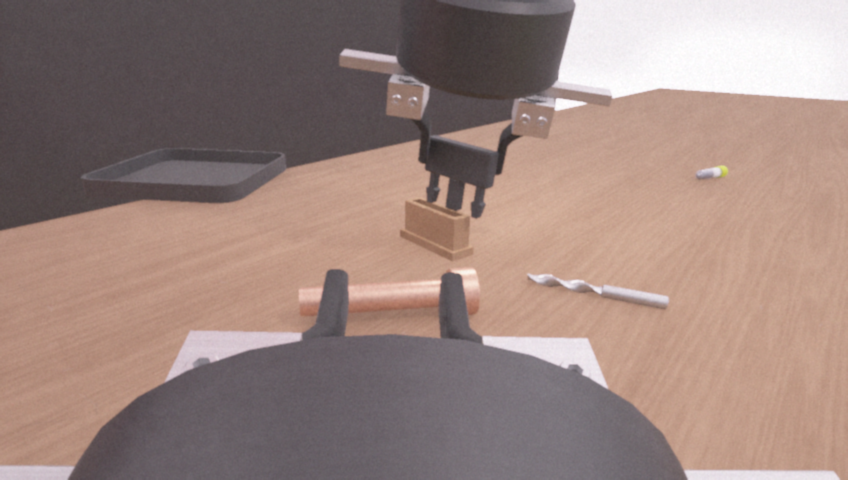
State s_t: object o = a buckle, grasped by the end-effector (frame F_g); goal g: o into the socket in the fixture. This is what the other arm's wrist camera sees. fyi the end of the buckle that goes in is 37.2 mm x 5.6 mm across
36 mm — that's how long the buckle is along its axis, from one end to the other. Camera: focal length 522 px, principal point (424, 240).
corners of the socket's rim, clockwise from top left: (411, 200), (419, 198), (463, 215), (454, 217)

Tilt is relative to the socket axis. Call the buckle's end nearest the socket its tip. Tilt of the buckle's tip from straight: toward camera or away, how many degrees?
Away, 2°

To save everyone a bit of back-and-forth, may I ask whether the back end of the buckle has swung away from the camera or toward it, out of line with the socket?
Toward

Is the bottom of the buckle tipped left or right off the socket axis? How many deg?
left, 5°

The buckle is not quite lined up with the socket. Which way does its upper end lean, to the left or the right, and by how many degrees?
To the right, 5°
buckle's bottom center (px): (453, 208)
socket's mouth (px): (436, 207)
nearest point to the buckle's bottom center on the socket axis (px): (436, 204)
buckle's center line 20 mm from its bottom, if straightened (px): (454, 173)
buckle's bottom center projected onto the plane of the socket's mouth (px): (453, 212)
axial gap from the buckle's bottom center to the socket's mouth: 2 mm

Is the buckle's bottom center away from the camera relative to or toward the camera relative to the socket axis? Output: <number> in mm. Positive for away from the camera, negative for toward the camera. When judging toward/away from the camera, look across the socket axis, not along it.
-8

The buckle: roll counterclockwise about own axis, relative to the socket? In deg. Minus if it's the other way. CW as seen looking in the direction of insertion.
+14

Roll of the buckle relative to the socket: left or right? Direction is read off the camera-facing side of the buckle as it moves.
right

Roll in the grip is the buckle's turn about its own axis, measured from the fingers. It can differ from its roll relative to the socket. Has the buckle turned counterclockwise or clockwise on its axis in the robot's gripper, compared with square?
clockwise
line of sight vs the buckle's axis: 71°
